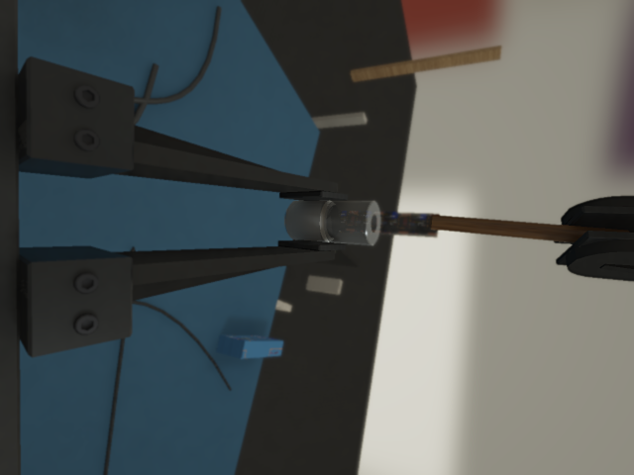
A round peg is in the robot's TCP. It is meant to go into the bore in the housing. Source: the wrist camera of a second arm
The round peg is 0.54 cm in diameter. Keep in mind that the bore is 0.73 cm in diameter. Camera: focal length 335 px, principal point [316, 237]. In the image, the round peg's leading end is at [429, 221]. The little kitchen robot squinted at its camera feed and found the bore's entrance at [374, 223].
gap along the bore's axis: 21 mm
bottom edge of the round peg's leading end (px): [428, 227]
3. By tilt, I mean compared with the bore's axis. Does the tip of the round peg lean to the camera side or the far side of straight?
It leans to the camera side, by 10°.
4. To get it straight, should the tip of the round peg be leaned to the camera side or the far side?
Lean it 10° to the far side.
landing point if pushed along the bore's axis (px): [372, 219]
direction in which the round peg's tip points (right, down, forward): [-0.94, -0.11, 0.32]
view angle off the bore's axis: 71°
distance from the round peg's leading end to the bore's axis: 3 mm
